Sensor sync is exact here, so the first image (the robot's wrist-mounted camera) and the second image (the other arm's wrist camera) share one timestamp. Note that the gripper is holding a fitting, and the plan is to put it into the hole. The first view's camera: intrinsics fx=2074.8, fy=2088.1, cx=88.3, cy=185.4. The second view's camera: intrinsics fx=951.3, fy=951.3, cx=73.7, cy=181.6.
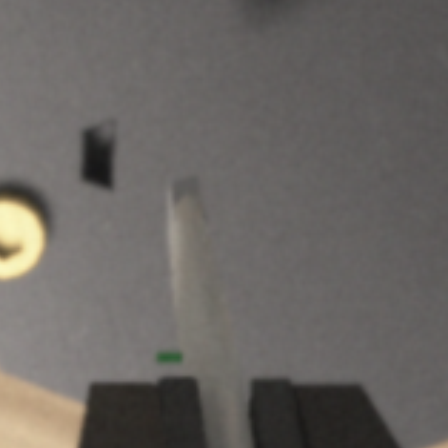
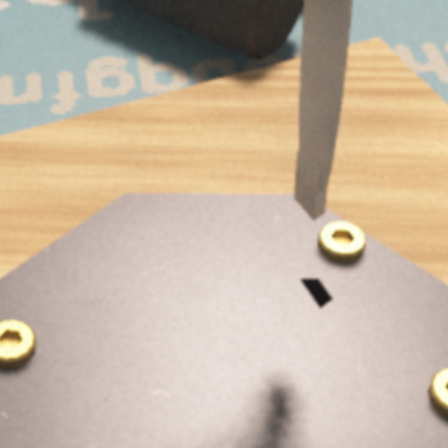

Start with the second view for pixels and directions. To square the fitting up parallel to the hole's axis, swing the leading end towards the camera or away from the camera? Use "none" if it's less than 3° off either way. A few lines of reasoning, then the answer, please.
If it were straight, the fitting would be seen about 46° from end-on
It's seen about 51° from end-on
Its tail end leans 51 - 46 = 5° away from the camera, so its leading end points towards the camera
So: Away
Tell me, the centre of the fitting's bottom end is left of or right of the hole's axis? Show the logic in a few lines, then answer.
Leading end at [310, 208], hole at [317, 291]
Gap along the axis ≈ 20.8 mm
Pushed straight in, it lands at [292, 311]
Its miss has a component of 21.2 px left
Scale that way ≈ 7.23 px/mm
Offset = 21.2 / 7.23 = 2.9 mm
So: Left
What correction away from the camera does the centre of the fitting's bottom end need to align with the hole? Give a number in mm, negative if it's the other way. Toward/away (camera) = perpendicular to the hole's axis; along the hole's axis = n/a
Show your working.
The second view: leading end at [310, 208], hole at [317, 291]
The first view: leading end at [182, 206], hole at [97, 155]
Let g be the gap along the axis, d the offset away from the second view's camera, and s the offset to the right in the second view
s ≈ -2.9 mm
In the second view it looks 10.1 mm out along the axis: 0.65 g + 0.76 d + 0.01 s = 10.1
In the first view it looks 5.4 mm across the axis (right is positive): -0.71 d - 0.7 s = 5.4
Solving: g = 21.1 mm, d = -4.7 mm
So: 4.7
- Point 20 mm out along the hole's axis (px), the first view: [108, 229]
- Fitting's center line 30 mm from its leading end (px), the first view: [218, 417]
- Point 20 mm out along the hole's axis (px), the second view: [337, 192]
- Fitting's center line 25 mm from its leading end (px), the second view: [325, 32]
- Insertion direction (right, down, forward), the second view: [0.05, 0.72, 0.69]
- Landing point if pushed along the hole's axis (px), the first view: [162, 132]
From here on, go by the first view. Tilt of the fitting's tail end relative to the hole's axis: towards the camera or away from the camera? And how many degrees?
Away, 7°
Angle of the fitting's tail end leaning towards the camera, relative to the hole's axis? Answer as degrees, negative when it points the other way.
-7
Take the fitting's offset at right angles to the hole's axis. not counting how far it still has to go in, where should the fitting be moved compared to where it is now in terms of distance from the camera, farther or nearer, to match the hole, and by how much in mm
farther, 0.8 mm
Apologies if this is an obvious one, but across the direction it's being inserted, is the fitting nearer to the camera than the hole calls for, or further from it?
nearer
